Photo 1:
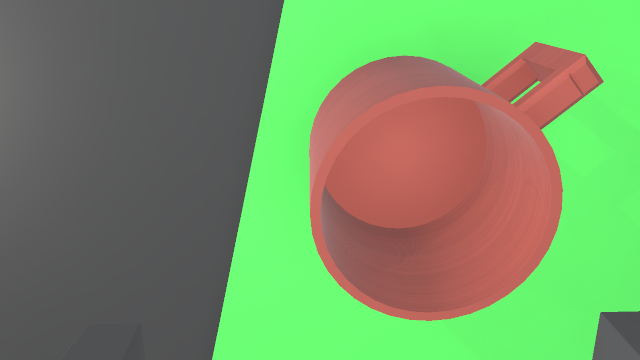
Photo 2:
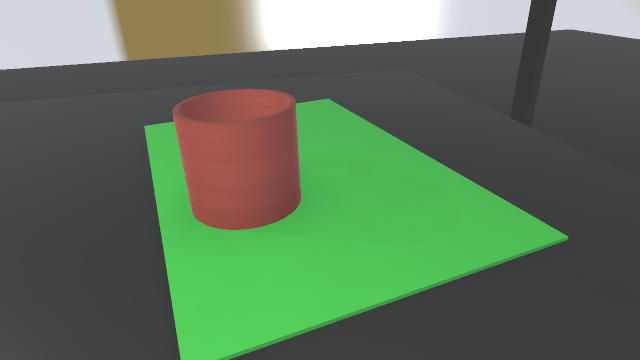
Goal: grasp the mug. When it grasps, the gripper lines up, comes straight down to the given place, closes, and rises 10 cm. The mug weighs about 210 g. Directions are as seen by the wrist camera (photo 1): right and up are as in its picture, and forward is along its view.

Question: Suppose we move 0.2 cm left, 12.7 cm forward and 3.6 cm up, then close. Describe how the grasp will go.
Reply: It's held firmly, and lifts cleanly.

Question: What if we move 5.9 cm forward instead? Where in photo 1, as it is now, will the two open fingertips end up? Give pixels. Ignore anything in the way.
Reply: (210, 288) and (493, 282)

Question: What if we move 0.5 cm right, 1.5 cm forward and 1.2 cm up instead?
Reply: (190, 271) and (583, 262)
